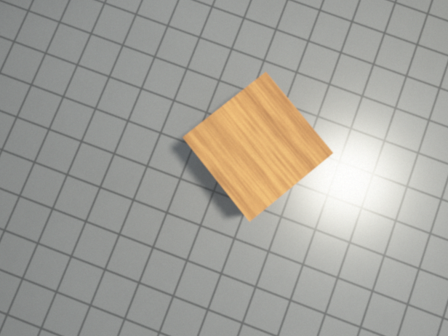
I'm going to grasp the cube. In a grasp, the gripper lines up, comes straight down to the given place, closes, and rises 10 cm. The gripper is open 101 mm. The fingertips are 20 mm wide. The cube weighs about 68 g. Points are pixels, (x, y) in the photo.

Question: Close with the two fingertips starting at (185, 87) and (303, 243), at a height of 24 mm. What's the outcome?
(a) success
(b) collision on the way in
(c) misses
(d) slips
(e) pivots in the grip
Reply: a
